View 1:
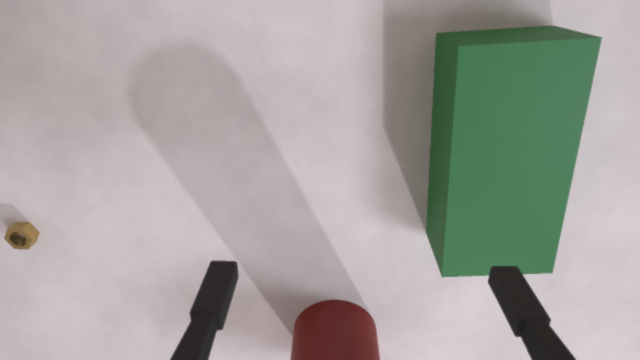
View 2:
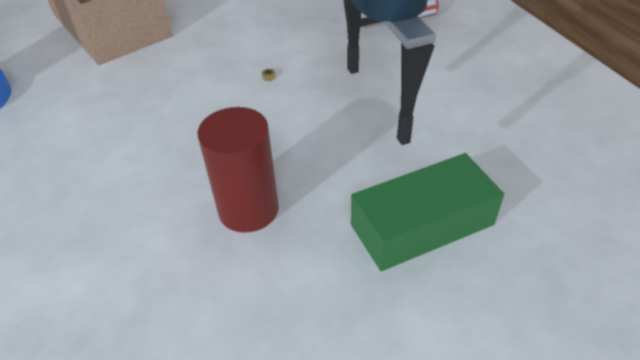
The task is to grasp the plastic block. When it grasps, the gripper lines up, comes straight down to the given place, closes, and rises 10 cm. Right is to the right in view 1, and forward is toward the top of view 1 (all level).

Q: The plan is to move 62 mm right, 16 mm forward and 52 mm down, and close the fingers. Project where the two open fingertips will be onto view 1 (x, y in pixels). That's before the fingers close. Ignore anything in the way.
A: (410, 161) and (608, 164)

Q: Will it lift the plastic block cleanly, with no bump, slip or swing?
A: Yes.
